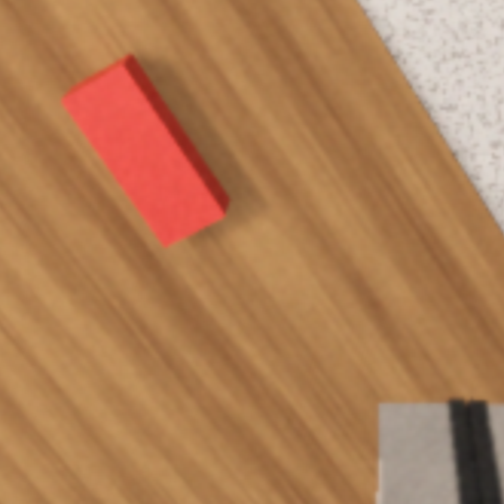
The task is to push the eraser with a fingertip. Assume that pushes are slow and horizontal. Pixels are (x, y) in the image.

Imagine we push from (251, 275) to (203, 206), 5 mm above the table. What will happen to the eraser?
It slides along with almost no turn.
